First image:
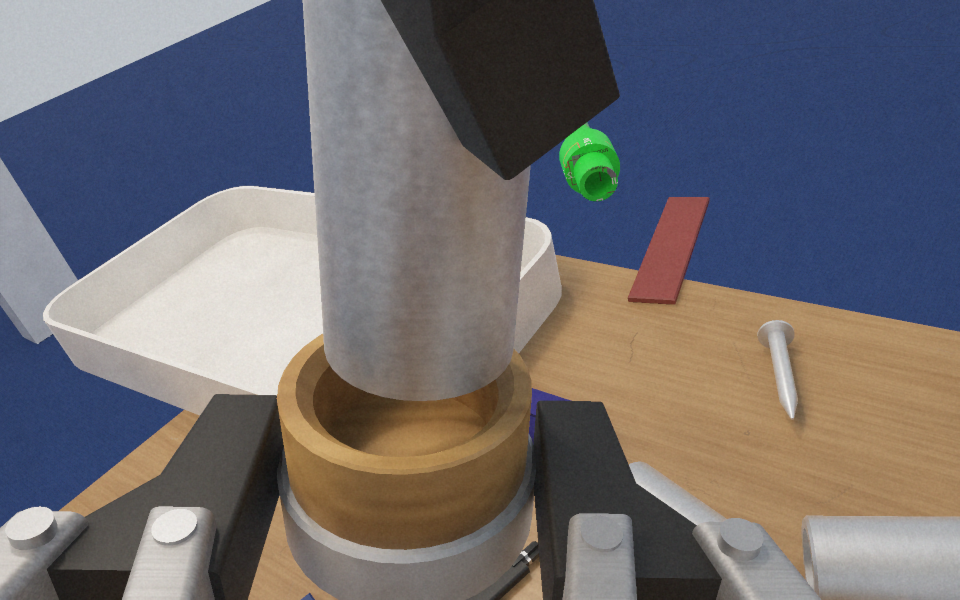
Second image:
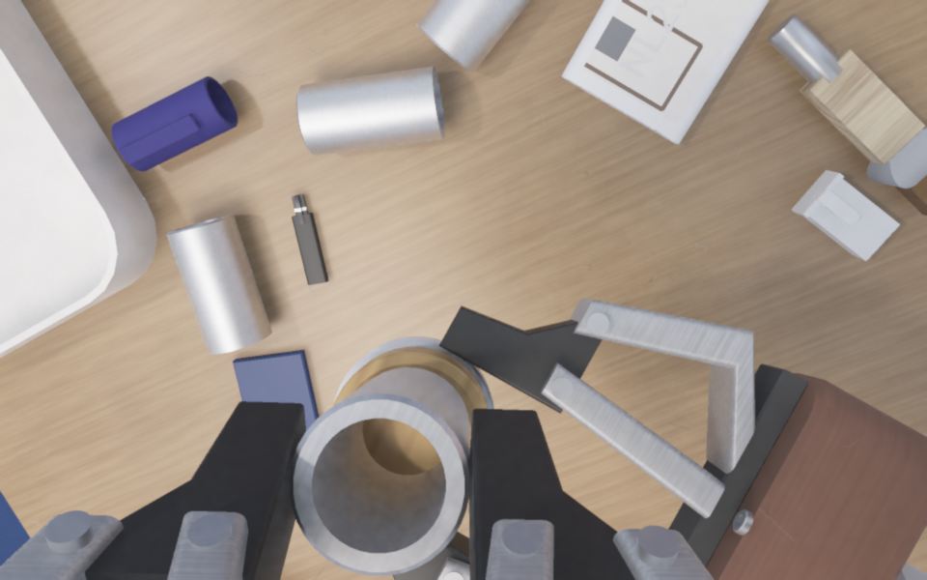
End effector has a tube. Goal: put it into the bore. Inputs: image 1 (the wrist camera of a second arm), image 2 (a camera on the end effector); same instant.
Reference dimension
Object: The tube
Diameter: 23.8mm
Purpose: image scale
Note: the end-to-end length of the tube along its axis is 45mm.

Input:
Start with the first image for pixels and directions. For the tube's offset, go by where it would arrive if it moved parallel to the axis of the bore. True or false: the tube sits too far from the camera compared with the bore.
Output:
True
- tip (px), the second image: (408, 429)
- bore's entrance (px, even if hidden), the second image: (409, 433)
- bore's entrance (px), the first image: (406, 379)
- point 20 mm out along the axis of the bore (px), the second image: (401, 457)
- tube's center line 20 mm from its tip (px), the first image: (422, 195)
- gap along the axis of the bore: 5 mm
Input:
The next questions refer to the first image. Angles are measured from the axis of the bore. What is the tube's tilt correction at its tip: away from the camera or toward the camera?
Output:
The tip needs 1.7° away from the camera.
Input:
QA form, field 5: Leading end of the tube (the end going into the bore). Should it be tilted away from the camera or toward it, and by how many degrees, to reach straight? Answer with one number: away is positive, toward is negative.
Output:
1.7°
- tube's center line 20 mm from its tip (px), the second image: (397, 449)
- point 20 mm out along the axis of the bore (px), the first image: (401, 243)
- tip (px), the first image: (419, 341)
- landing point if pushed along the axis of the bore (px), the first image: (420, 375)
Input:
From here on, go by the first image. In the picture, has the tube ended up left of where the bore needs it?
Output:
No
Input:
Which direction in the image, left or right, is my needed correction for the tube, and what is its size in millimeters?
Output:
Left, 2 mm
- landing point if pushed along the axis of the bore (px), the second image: (410, 423)
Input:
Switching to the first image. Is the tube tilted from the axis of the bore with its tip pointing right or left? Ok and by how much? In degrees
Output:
1.7 deg left
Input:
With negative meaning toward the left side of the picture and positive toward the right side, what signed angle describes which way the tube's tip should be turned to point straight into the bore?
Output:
+1.7°
